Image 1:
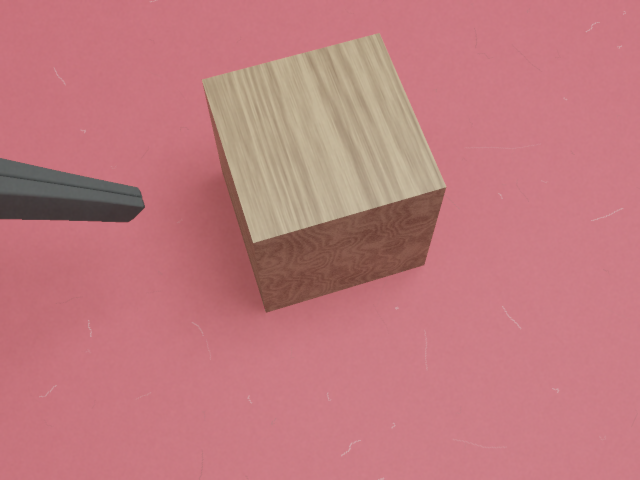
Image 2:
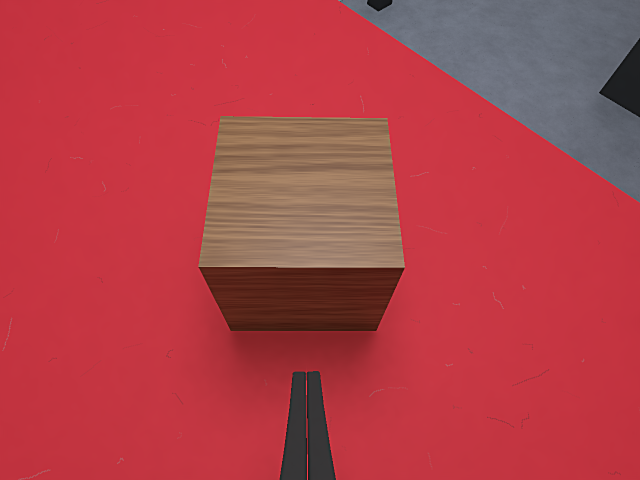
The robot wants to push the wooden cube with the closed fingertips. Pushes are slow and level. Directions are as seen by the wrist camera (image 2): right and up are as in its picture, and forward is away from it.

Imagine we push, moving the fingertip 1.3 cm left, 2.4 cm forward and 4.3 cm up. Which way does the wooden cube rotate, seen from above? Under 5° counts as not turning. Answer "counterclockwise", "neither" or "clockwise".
clockwise

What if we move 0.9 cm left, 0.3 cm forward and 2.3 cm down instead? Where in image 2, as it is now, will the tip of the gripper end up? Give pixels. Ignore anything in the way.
(276, 456)

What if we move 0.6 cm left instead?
(287, 383)

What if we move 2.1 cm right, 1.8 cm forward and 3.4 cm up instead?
(372, 262)

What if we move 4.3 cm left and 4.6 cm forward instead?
(201, 345)

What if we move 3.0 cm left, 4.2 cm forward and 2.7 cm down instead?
(234, 416)
